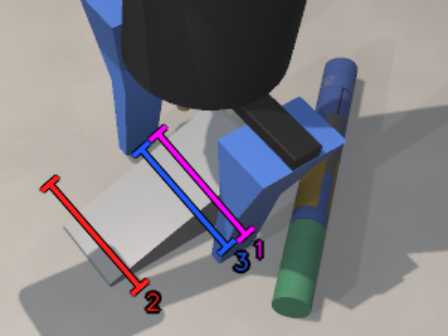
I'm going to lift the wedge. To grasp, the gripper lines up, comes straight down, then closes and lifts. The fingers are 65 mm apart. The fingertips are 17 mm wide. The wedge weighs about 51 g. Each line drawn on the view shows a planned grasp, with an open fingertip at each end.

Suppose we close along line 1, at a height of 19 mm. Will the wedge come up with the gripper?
Yes.
